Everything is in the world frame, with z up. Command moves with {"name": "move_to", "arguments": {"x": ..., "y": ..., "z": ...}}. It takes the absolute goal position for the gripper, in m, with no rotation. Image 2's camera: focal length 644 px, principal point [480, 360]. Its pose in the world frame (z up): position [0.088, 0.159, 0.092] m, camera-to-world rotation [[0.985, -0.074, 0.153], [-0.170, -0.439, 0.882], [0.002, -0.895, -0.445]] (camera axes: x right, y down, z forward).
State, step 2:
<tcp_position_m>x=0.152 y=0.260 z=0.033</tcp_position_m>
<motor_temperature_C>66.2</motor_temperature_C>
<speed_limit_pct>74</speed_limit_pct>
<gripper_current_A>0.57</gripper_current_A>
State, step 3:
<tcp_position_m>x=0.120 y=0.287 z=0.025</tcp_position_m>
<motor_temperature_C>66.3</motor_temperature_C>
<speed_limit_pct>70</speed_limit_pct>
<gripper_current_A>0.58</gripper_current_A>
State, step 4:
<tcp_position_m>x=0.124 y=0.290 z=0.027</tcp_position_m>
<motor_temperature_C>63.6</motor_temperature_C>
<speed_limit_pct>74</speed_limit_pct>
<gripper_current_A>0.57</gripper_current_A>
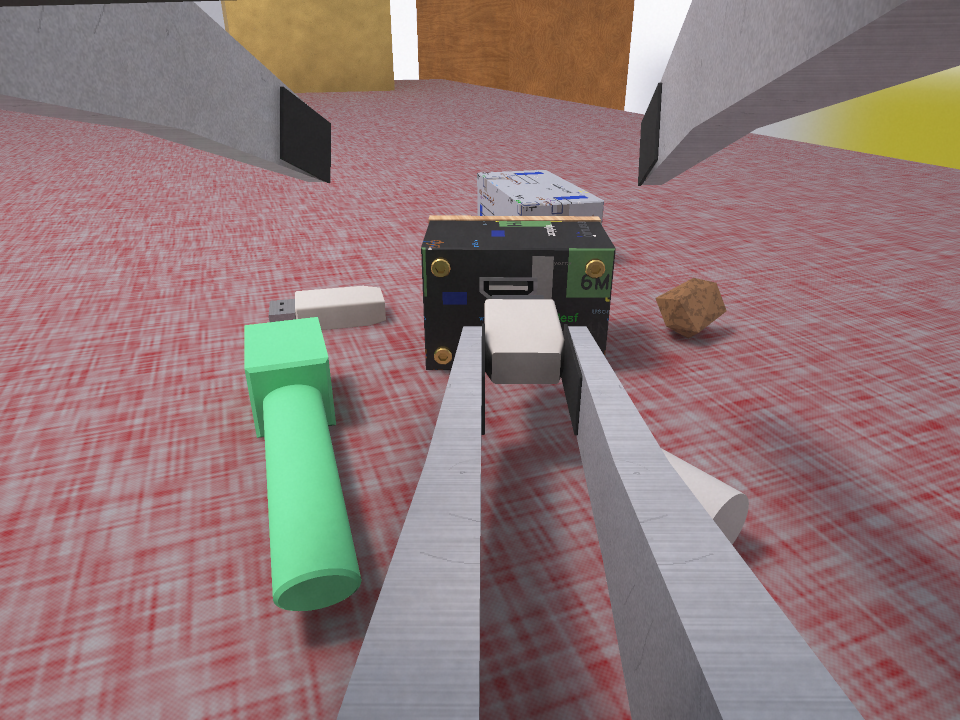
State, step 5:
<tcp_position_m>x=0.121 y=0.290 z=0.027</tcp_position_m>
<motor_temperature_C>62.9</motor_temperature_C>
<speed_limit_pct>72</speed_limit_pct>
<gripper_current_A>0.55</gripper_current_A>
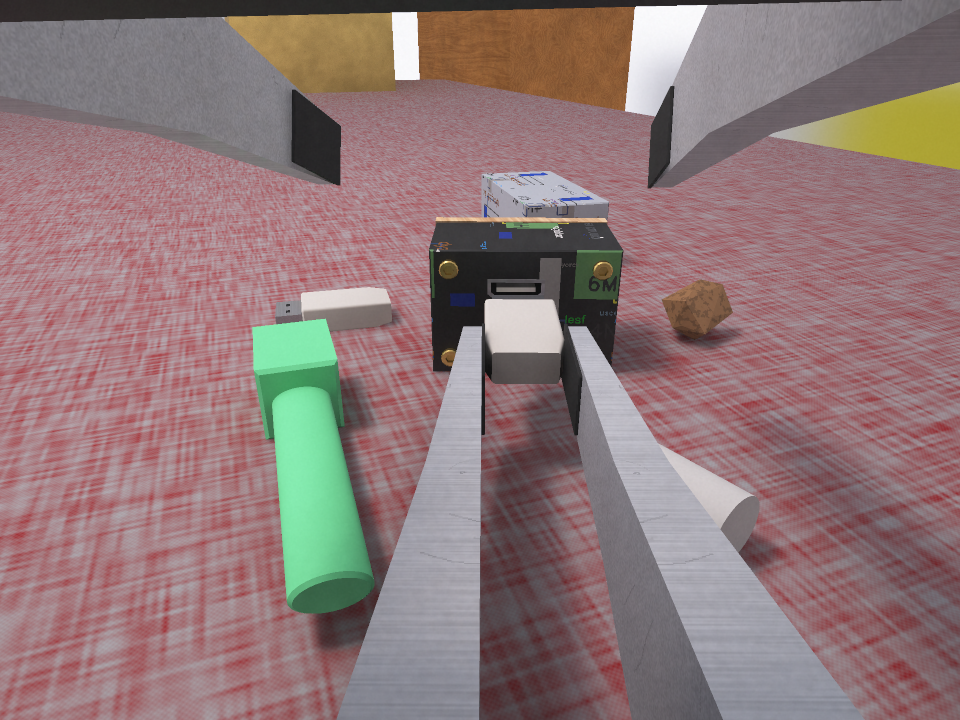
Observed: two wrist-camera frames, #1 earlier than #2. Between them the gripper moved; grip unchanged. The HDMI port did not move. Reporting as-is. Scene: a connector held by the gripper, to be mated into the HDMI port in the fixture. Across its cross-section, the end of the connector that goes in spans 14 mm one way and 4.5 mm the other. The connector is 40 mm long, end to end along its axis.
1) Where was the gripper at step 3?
x=0.120 y=0.287 z=0.025

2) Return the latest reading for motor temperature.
62.9 C

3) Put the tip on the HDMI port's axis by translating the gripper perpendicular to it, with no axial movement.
{"name": "move_to", "arguments": {"x": 0.121, "y": 0.290, "z": 0.027}}
